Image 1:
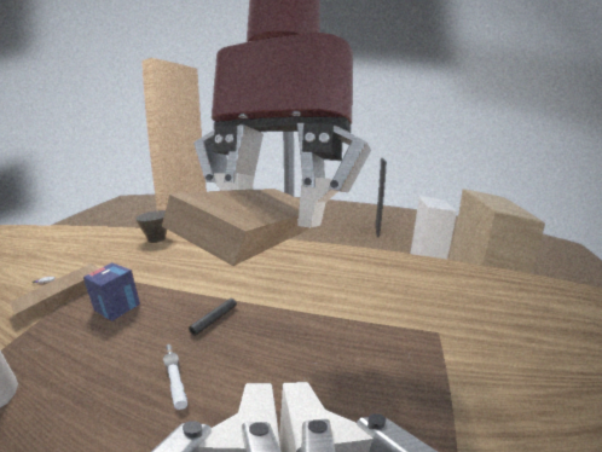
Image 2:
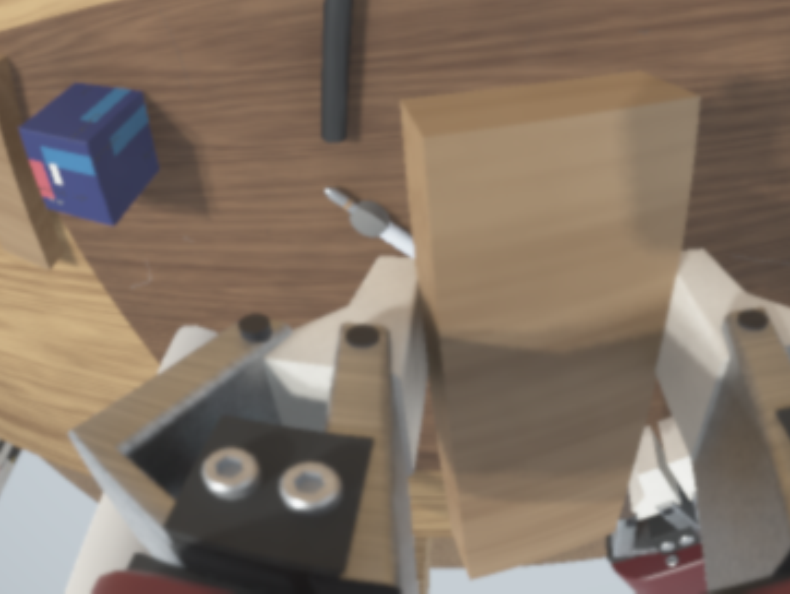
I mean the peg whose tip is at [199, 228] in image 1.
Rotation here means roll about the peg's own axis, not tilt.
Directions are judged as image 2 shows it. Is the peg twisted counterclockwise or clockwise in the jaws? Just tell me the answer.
counterclockwise
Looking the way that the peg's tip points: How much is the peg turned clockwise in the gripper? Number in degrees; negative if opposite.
-19
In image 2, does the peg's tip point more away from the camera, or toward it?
away
